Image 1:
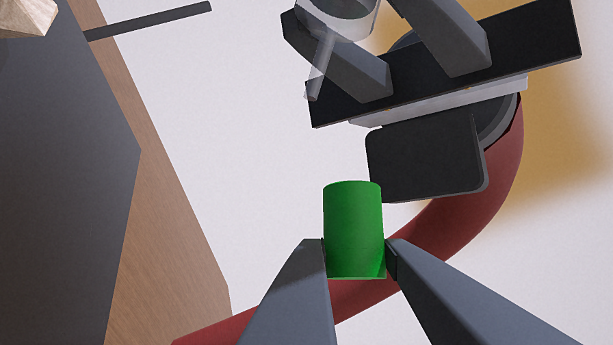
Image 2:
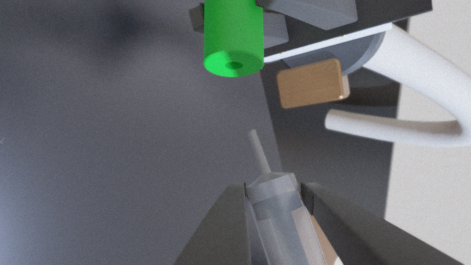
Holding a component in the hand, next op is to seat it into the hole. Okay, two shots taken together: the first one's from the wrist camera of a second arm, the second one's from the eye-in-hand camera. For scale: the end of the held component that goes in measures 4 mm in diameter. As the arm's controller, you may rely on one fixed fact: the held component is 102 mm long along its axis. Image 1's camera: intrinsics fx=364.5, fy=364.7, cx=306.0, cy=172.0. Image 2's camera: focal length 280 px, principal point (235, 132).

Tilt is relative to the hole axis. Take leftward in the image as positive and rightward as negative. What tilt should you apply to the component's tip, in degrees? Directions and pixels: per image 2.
-18°
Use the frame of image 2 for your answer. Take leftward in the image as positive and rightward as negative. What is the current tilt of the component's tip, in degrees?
18°
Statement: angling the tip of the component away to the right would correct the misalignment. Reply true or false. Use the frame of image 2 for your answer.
true
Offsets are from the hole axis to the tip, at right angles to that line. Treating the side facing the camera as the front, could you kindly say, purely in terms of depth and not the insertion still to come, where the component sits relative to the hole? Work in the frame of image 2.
Behind it
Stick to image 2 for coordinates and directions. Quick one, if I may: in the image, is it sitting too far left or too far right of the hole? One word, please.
right
